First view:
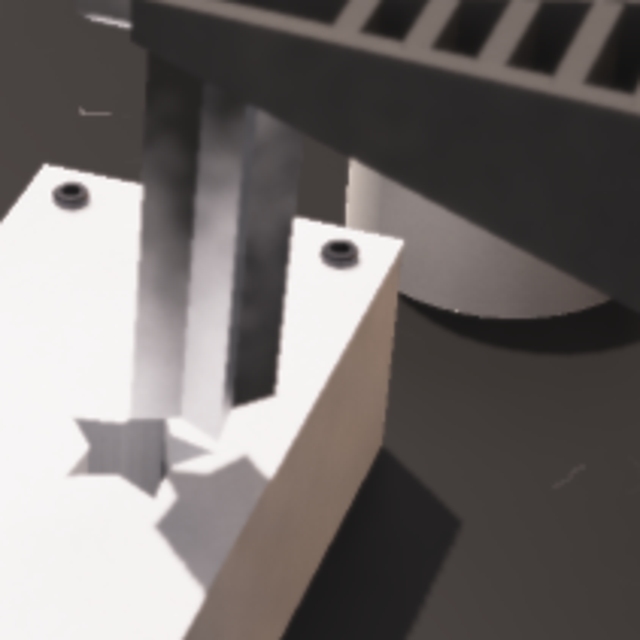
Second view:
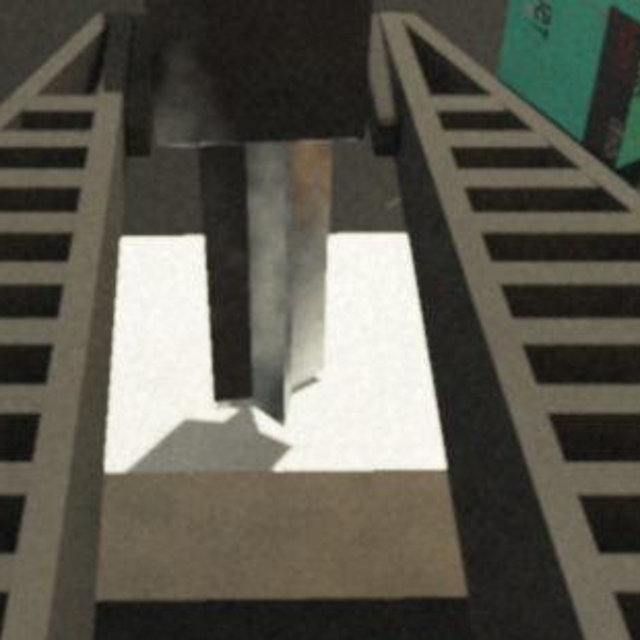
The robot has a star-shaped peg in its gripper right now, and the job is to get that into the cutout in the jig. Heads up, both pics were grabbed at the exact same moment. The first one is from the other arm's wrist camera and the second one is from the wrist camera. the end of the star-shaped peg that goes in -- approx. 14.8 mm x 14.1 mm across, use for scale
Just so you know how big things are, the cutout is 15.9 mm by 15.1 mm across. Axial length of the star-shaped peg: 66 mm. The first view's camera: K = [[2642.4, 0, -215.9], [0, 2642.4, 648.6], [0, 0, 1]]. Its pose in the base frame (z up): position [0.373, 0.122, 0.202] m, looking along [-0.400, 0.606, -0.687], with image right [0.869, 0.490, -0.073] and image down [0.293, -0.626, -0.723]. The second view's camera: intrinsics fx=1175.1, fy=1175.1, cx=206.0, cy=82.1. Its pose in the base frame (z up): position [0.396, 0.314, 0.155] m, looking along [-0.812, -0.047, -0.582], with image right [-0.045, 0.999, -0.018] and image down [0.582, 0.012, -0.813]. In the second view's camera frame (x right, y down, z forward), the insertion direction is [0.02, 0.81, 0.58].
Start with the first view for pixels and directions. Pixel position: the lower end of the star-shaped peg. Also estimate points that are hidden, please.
(196, 392)

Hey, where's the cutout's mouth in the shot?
(133, 449)

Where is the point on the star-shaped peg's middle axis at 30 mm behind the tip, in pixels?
(215, 136)

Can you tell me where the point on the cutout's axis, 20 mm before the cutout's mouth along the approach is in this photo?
(137, 288)

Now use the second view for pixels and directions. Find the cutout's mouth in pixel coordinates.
(262, 380)

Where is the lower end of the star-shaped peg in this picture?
(262, 371)

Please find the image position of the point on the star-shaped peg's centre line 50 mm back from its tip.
(256, 49)

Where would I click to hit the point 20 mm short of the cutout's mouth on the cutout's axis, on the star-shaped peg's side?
(263, 274)

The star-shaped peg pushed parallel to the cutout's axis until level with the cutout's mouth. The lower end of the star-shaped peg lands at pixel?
(261, 420)

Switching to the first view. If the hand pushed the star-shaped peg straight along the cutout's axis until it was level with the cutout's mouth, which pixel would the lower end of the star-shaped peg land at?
(193, 466)

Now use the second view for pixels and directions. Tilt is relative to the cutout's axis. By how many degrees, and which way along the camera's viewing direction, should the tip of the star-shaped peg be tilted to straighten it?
2° toward the camera

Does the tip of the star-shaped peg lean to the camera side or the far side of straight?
It leans to the far side, by 2°.

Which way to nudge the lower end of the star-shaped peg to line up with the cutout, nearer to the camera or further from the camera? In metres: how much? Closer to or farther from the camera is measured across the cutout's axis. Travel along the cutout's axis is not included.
Further, 0.007 m

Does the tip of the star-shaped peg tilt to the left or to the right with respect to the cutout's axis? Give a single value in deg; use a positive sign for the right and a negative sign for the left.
1

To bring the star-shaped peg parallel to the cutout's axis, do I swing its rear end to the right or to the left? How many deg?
Right, 1°
